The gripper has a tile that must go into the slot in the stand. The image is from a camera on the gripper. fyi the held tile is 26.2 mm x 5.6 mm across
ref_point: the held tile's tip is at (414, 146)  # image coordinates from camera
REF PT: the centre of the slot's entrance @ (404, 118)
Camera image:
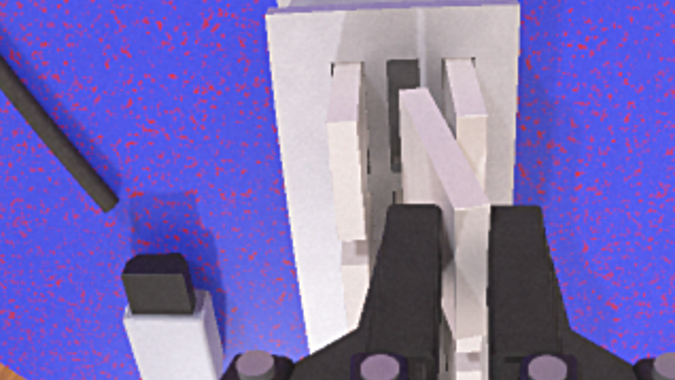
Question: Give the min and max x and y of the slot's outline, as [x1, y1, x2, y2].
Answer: [386, 58, 422, 173]
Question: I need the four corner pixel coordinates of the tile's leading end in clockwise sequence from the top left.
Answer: (398, 90), (426, 87), (428, 199), (403, 202)
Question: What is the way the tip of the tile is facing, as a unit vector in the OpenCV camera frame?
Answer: [-0.26, -0.46, 0.85]
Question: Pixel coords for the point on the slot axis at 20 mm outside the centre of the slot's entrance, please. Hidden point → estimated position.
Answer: (407, 163)
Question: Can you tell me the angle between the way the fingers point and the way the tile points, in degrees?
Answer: 15
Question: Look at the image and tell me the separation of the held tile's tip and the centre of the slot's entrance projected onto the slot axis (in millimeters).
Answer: 12
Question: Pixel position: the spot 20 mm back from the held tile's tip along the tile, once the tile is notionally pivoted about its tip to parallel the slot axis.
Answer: (419, 199)
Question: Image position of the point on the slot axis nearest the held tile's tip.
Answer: (406, 143)
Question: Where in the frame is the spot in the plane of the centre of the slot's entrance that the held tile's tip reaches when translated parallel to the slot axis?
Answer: (412, 121)
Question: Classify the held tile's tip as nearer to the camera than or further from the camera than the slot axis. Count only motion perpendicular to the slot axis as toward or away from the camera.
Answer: further
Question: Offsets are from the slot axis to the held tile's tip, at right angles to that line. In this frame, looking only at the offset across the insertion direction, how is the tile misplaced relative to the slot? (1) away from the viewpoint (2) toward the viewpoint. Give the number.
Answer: 1
